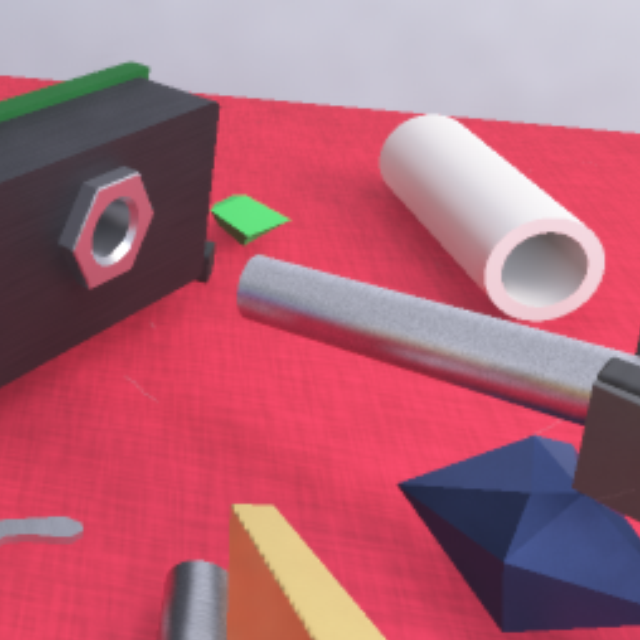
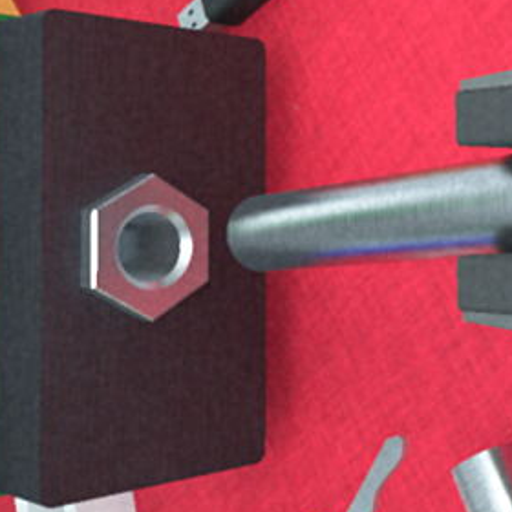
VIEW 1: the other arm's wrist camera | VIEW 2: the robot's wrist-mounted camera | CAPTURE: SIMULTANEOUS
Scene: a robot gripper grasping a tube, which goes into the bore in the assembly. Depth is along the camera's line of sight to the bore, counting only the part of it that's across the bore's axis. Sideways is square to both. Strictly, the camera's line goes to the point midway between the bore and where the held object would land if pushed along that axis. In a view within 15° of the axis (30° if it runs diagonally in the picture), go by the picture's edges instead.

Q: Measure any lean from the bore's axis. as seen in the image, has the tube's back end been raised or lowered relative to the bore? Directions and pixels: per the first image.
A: it's been raised.
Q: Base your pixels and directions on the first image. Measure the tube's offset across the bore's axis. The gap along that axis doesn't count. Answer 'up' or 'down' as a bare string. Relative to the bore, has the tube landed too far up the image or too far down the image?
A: up
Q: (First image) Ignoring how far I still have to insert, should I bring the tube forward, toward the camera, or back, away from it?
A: I should bring it forward.
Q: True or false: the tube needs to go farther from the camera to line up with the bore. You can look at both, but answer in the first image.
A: False
